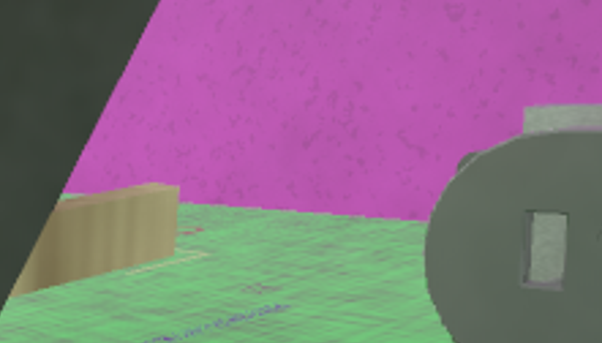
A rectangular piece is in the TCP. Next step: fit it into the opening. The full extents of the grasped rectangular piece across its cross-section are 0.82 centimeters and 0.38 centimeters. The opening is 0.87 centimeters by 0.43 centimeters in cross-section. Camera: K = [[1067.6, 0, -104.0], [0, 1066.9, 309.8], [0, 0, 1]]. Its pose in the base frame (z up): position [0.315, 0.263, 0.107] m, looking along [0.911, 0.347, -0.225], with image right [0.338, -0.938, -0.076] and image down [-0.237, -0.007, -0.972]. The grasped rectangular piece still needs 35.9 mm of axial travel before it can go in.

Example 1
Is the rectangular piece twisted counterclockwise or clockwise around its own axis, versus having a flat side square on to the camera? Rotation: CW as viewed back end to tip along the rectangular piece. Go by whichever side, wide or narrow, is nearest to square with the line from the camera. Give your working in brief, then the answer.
Across its tip, its midline runs from (162, 251) to (167, 184)
Square to the camera, that would run from (172, 252) to (157, 184)
So it's rolled about 20° clockwise
Final answer: clockwise

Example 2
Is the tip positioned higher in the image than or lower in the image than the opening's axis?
higher

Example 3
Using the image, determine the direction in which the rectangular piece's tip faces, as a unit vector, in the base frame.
[0.84, -0.54, 0.00]

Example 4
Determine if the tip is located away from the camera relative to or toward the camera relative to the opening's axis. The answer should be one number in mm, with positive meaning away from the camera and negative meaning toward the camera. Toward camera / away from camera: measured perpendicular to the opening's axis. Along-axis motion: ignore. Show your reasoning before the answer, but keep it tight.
Tip at (164, 218), opening at (543, 250)
Gap along the axis ≈ 35.9 mm
Pushed straight in, it lands at (332, 180)
Its miss has a component of 179.4 px away from the camera
Scale that way ≈ 7.71 px/mm
Offset = 179.4 / 7.71 = 23.3 mm
Final answer: +23.3

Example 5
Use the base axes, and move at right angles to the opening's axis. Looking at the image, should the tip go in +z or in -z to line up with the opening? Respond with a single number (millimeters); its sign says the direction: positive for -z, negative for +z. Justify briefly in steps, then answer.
Move down in the image ≈ 16.0 mm, along [-0.18, -0.28, -0.94]
Move away from the camera ≈ -23.3 mm, along [0.51, 0.79, -0.33]
z: 16.0 × -0.94 + -23.3 × -0.33 = -7.4 mm
Final answer: +7.4

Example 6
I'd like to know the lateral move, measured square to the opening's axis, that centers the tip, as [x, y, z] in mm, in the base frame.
[-14.7, -23.0, -7.3]

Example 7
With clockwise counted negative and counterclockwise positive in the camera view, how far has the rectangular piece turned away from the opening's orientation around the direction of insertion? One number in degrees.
-6°

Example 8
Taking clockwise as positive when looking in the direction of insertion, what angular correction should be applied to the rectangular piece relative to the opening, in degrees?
-6°

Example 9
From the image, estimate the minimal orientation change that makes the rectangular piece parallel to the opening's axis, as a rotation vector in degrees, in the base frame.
[0, 0, 0]

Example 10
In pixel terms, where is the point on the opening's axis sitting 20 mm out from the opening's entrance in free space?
(462, 280)

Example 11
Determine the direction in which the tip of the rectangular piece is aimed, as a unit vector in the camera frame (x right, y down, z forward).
[0.79, -0.20, 0.58]

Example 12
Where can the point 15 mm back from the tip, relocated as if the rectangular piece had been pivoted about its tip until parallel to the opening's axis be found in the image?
(77, 238)

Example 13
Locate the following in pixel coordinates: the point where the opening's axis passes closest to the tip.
(385, 308)
